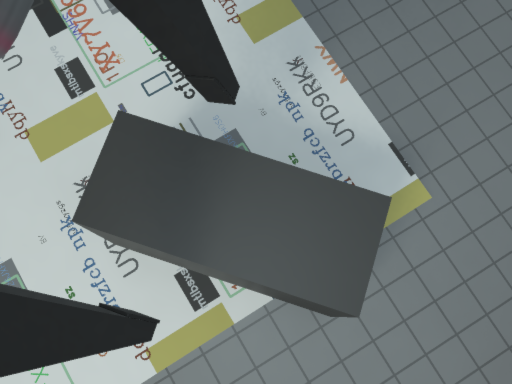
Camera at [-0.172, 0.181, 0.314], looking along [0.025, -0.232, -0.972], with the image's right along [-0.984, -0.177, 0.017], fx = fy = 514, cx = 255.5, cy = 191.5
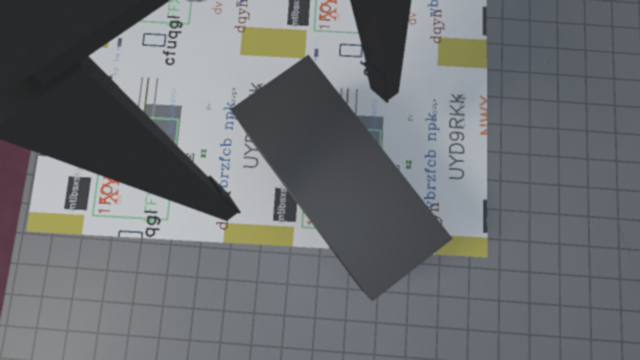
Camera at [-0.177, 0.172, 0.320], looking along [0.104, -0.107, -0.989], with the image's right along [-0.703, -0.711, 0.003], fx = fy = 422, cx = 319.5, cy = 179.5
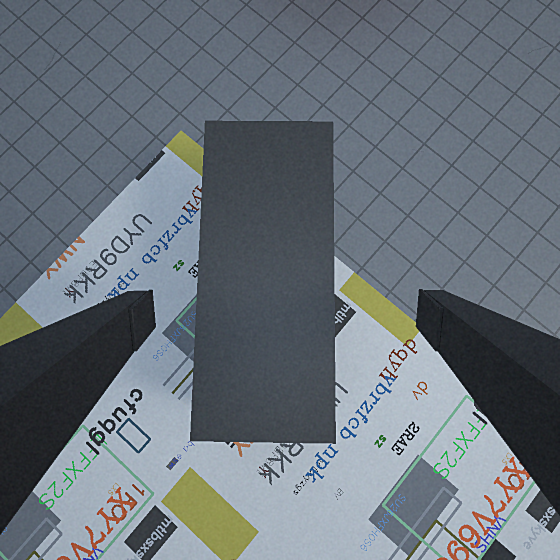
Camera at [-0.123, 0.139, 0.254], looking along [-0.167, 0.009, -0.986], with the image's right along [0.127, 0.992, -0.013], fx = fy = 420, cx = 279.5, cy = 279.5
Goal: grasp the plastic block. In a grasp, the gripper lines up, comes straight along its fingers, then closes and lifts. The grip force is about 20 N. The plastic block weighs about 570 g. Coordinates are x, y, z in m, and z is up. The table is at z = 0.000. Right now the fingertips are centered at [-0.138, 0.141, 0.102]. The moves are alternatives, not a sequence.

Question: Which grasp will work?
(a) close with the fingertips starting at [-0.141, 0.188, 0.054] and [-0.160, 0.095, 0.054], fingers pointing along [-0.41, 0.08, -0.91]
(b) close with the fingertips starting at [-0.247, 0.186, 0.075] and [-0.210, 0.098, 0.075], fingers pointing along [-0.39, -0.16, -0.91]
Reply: (a)
